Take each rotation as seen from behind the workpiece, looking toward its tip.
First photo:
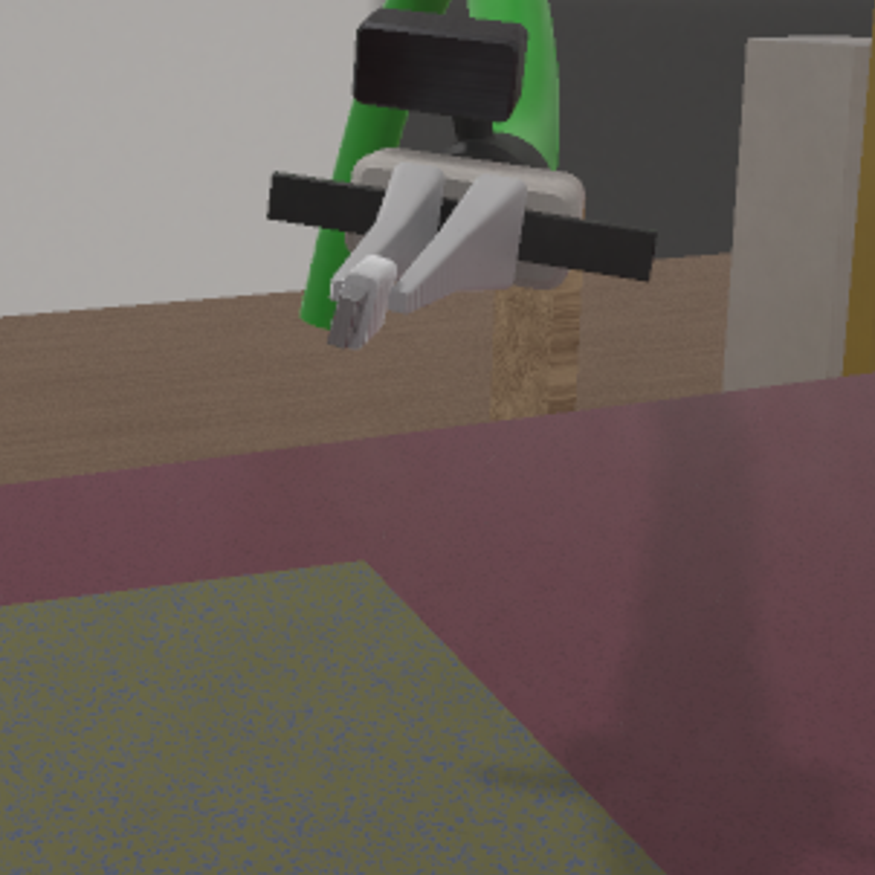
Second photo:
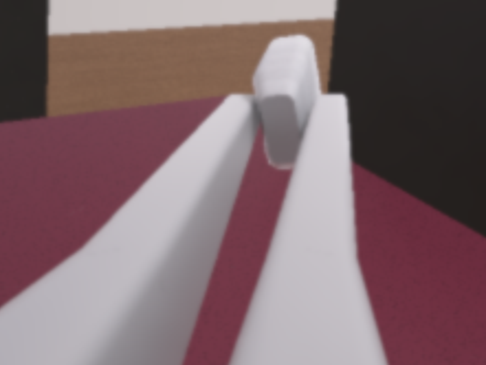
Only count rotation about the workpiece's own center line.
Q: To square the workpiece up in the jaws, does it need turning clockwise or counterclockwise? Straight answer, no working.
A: Clockwise

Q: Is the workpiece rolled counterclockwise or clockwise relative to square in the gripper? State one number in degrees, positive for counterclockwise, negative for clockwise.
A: 8

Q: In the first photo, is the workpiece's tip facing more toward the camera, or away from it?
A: Toward

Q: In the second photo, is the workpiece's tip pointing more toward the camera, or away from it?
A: Away
